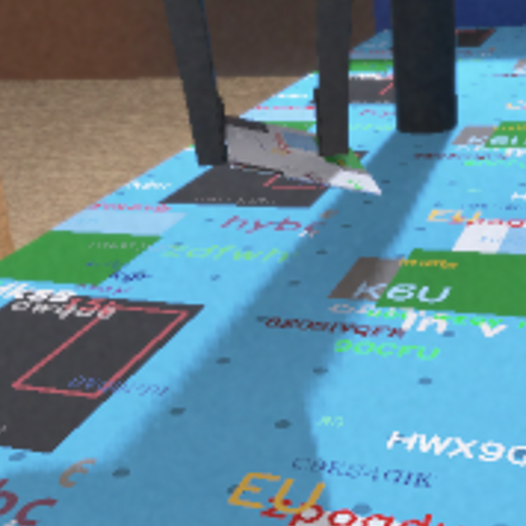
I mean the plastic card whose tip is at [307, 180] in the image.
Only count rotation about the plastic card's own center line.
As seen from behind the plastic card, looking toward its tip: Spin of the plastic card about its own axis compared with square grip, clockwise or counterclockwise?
Counterclockwise
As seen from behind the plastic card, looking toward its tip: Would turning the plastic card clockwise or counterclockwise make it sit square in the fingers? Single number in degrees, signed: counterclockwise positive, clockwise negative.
-18
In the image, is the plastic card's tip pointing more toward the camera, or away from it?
Toward
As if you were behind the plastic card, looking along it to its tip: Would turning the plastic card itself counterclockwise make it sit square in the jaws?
No
